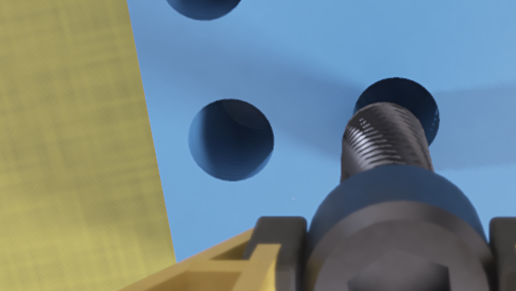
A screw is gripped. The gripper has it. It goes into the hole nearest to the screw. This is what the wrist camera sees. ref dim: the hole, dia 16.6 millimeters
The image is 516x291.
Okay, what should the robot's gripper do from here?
Swing the screw's back end 3° to the left, pivoting on its tip. Shift the screw 2 mm to the right and 4 mm toward the viewer. Then slide it straight in.
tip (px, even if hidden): (383, 140)
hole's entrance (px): (396, 119)
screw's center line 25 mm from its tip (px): (388, 191)
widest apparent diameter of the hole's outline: 87 px
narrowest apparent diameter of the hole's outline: 83 px
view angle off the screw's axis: 19°
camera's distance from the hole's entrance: 17.1 cm
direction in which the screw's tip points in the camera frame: [-0.04, -0.17, 0.98]
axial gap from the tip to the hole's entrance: 2 mm
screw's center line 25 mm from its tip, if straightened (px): (380, 191)
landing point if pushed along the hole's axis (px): (383, 137)
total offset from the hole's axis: 4 mm
